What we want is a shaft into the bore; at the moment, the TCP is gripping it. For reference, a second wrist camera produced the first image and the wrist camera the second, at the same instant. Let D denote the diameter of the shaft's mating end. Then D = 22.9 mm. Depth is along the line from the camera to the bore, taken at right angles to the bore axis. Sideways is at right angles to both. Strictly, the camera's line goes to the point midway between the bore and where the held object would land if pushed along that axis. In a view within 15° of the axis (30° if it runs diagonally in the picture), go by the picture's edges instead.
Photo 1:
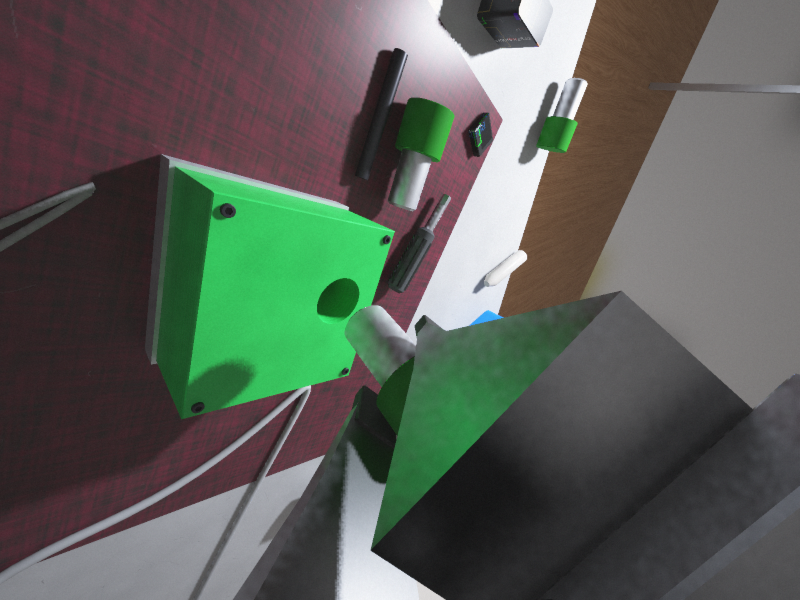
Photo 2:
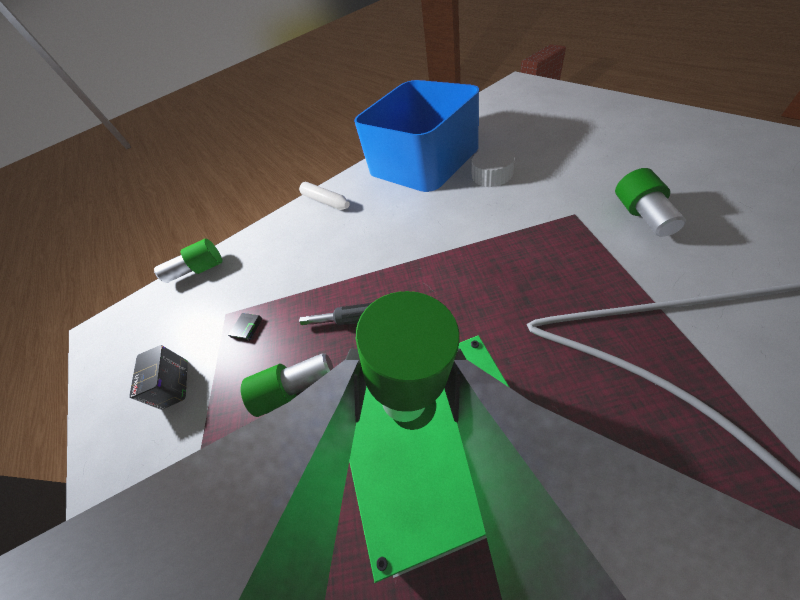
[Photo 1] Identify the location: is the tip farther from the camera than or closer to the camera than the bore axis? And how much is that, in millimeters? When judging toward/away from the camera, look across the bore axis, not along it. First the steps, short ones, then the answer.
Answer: Photo 1: tip at x=363, y=321, bore at x=339, y=301
Photo 2: tip at x=404, y=399, bore at x=412, y=405
Let g be the gap along the axis, d the offset away from photo 1's camera, and s the offset downward in photo 1
s ≈ 0.7 mm
In photo 1 it looks 15.3 mm out along the axis: 0.71 g + 0.7 d = 15.3
In photo 2 it looks -2.8 mm across the axis (right is positive): 0.59 d + 0.81 s = -2.8
Solving: g = 27.2 mm, d = -5.7 mm
Answer: closer, 5.7 mm
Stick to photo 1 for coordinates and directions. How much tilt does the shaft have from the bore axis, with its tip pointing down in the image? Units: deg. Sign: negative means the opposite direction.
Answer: -11
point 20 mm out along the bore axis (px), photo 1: x=361, y=318
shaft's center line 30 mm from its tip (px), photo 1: x=398, y=364
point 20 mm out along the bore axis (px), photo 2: x=407, y=393
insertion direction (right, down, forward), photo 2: [0.19, 0.58, 0.79]
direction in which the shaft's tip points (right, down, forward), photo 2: [0.00, 0.58, 0.81]
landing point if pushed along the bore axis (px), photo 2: x=412, y=415
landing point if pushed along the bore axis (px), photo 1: x=332, y=297
